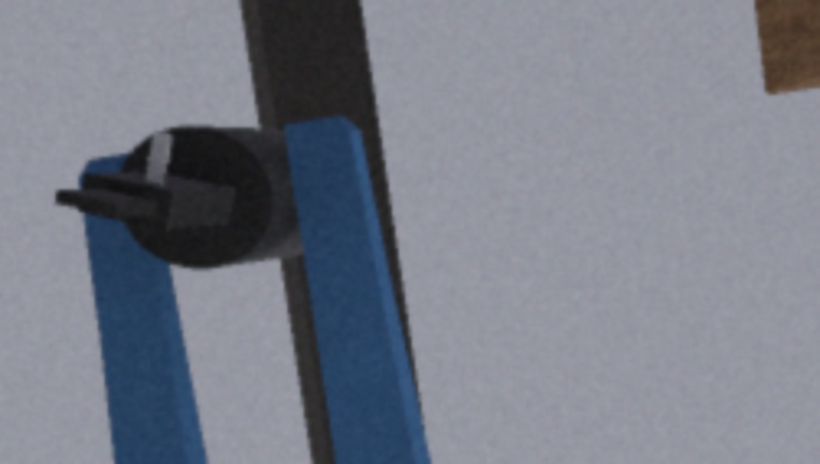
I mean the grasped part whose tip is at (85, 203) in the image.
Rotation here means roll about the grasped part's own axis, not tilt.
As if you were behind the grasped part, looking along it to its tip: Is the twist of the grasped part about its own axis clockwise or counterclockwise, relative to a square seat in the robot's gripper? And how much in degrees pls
counterclockwise, 20 deg
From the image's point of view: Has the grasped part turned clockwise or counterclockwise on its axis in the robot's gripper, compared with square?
clockwise
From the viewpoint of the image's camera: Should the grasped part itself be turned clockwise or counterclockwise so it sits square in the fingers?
counterclockwise
